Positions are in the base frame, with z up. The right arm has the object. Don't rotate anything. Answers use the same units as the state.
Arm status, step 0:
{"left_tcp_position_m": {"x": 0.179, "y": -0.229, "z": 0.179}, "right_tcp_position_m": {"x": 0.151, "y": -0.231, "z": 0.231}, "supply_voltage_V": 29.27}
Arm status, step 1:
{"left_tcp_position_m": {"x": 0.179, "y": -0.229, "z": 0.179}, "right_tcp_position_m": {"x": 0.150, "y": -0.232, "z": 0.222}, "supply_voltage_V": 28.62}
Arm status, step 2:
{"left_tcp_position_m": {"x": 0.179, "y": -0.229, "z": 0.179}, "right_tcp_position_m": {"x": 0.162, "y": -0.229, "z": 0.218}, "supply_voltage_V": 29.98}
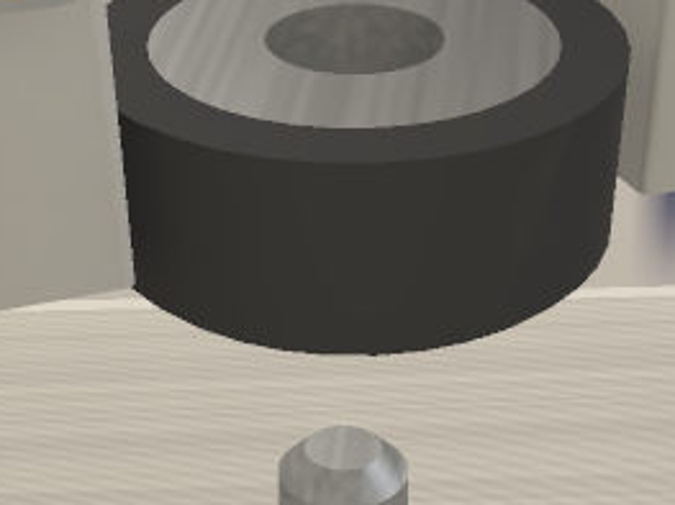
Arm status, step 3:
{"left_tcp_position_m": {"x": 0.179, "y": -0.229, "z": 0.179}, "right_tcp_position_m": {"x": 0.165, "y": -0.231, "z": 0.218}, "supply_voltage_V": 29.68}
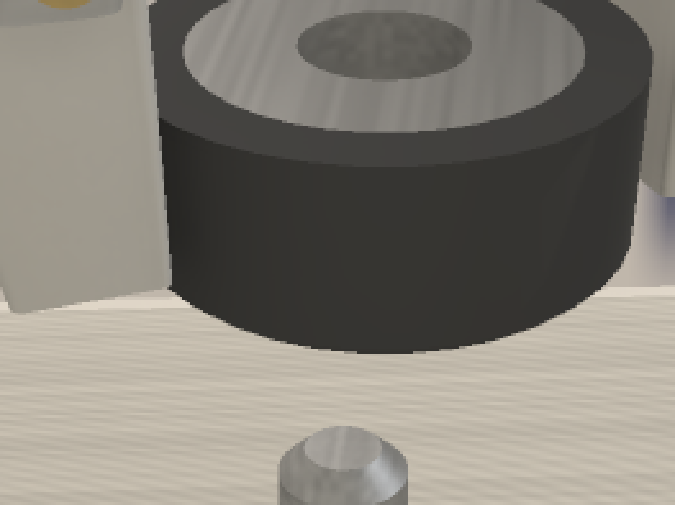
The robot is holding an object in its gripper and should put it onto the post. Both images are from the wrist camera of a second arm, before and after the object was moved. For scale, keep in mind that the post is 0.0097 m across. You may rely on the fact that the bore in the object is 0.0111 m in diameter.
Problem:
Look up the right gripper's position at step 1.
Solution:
{"x": 0.150, "y": -0.232, "z": 0.222}
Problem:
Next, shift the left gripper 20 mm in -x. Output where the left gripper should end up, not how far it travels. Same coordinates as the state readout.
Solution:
{"x": 0.159, "y": -0.229, "z": 0.179}
